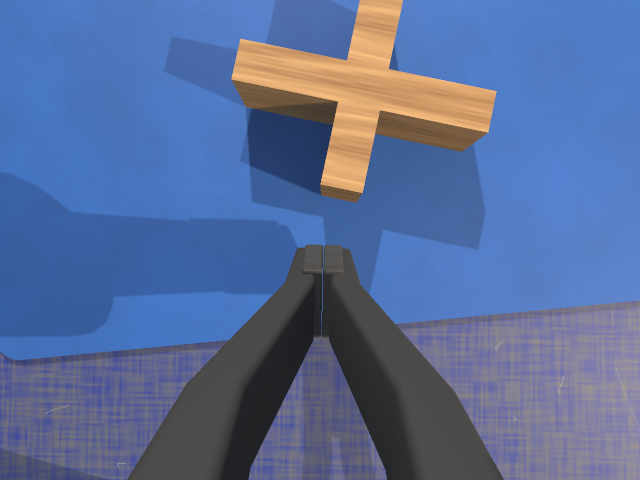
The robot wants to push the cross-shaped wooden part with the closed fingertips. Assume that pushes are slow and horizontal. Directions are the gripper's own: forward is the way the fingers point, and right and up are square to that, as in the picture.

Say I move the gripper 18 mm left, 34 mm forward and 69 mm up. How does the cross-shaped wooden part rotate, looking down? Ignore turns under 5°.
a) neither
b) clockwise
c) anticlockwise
b

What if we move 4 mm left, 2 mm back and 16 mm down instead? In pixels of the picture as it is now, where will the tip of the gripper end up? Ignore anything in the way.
(310, 314)

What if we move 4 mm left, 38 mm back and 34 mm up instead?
(306, 233)
